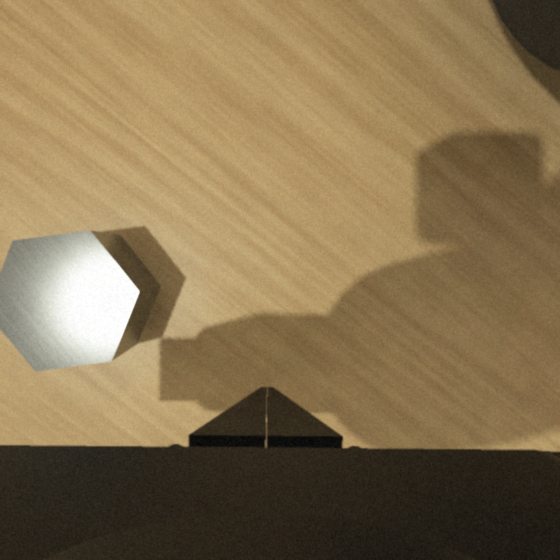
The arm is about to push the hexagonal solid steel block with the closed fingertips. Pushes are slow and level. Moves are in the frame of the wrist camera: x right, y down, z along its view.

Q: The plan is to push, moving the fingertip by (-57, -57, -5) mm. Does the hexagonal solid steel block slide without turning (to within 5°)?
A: No.
